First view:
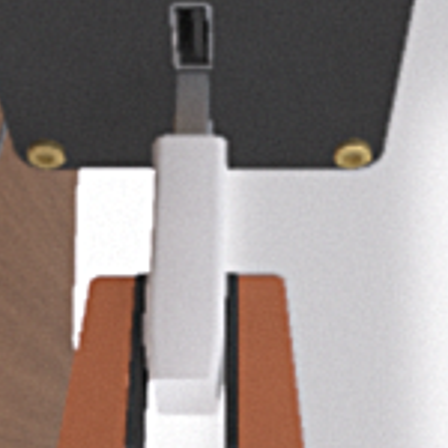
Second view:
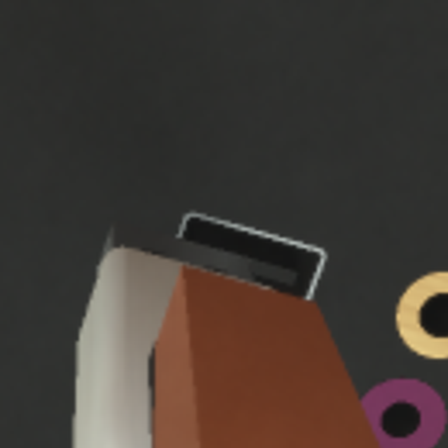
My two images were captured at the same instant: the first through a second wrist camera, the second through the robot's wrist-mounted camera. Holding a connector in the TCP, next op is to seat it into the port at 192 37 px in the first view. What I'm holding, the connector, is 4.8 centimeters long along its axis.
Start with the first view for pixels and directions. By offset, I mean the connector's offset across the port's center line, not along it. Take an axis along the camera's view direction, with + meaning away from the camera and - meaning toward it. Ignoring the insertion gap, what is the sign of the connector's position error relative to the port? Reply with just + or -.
+

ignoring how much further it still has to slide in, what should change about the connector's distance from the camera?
make it closer

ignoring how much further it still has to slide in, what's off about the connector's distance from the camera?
it's too far
